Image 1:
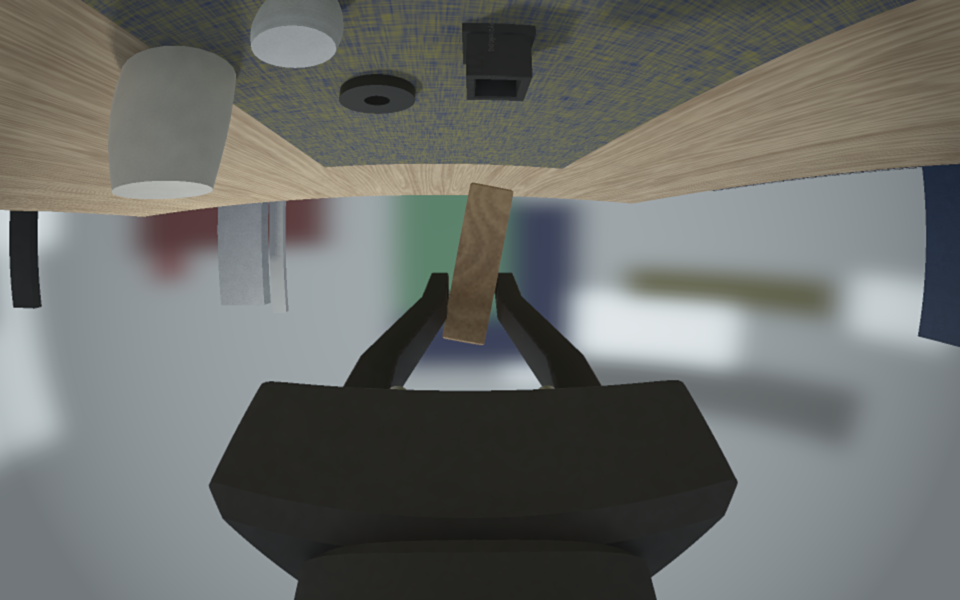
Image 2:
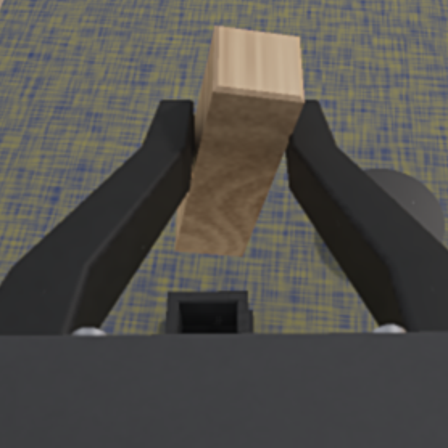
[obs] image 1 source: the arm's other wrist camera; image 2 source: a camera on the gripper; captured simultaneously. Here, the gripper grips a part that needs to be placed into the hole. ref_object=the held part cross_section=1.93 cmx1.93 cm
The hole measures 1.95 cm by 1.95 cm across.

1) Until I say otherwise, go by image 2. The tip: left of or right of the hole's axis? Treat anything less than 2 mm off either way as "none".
Right
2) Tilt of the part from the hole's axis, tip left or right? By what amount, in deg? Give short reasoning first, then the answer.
Tip at [209, 226]
50 mm back along its center line: [241, 120]
If it were straight, that would be at [201, 119]
The difference has a component of 39.0 px right
At about 4.25 px/mm, that's 39.0 / 4.25 = 9.2 mm
Its rear end leans asin(9.2 / 50) = 11° that way, so its tip points left
Final answer: 11° left
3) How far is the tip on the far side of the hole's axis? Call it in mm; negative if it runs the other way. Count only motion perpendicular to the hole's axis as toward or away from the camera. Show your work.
Image 2: tip at [209, 226], hole at [206, 329]
Image 1: tip at [491, 188], hole at [497, 89]
Let g be the gap along the axis, d the offset away from image 2's camera, and s the offset to the right in image 2
s ≈ 3.3 mm
In image 2 it looks 28.8 mm out along the axis: 0.37 g + 0.93 d - 0.02 s = 28.8
In image 1 it looks 46.0 mm out along the axis: 0.91 g + 0.42 d + 0.01 s = 46.0
Solving: g = 44.3 mm, d = 13.4 mm
Final answer: 13.4
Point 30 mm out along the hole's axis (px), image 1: [497, 151]
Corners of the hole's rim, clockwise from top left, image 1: [475, 79], [521, 81], [516, 98], [475, 97]
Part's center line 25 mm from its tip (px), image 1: [481, 241]
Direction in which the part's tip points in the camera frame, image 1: [0.19, -0.98, -0.12]
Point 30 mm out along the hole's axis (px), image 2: [203, 290]
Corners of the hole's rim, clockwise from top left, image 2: [178, 301], [236, 301], [236, 358], [175, 359]
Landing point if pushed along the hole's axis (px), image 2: [213, 290]
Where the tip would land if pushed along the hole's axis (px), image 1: [491, 100]
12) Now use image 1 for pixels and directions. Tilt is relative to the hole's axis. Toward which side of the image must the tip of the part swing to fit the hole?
Left
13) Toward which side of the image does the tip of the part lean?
Right
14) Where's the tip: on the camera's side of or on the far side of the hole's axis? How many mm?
13.5 mm to the far side
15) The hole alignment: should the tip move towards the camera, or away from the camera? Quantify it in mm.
13.5 mm towards
